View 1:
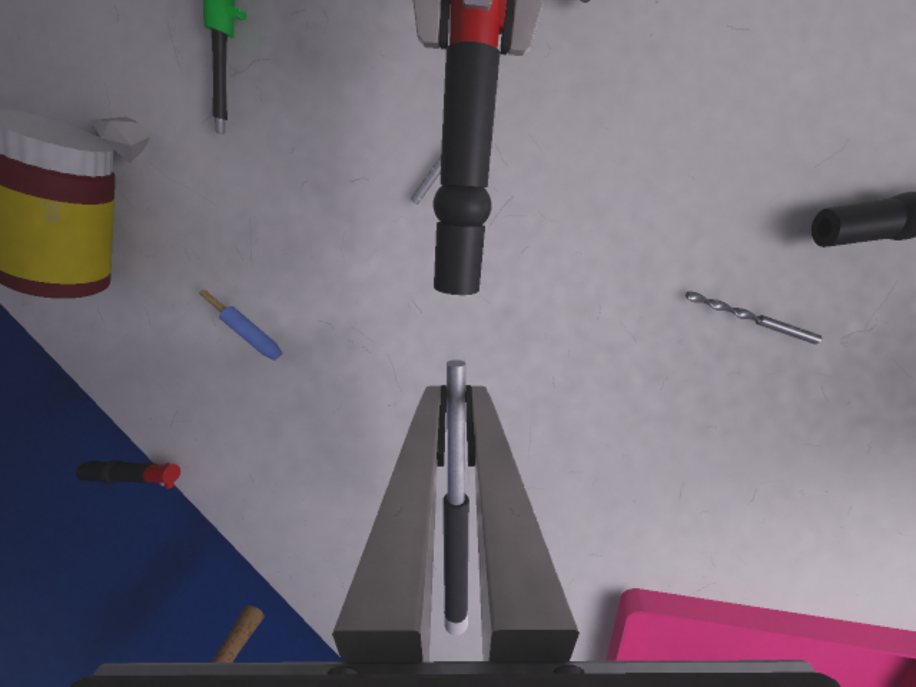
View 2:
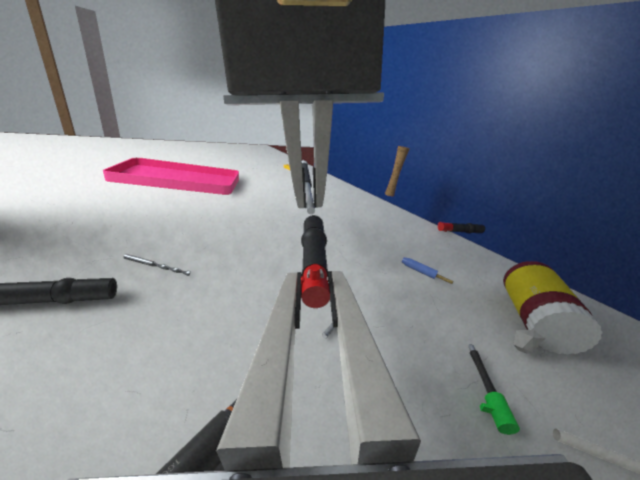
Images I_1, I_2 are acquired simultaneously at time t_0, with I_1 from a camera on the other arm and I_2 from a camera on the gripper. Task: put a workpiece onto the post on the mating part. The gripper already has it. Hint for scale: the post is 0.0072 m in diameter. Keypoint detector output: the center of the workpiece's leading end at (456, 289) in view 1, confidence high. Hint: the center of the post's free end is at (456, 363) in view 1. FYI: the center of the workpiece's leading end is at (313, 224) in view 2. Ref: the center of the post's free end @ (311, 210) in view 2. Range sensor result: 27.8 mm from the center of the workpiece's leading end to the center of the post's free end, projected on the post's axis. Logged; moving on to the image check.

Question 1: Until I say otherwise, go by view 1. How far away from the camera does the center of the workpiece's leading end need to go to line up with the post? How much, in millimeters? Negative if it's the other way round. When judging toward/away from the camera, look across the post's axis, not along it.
2.4
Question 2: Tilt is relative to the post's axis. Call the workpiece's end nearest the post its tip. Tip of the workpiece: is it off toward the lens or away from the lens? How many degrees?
Away from the lens, 4°
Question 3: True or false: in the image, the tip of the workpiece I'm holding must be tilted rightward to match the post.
True
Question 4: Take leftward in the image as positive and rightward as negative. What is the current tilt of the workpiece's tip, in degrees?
4°
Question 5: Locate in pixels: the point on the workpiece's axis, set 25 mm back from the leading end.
(462, 210)
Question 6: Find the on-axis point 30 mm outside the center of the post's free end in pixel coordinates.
(456, 281)
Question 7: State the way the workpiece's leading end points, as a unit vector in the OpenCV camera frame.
[-0.07, 0.92, 0.39]
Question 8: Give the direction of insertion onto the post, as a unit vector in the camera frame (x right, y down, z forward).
[0.00, 0.95, 0.32]
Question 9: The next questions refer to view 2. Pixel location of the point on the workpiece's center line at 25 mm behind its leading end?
(314, 239)
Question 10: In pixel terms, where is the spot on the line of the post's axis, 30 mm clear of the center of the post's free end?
(314, 228)
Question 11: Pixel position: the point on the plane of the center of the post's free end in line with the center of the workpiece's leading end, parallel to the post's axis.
(310, 208)
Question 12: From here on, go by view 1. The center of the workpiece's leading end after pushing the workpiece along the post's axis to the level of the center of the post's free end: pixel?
(456, 365)
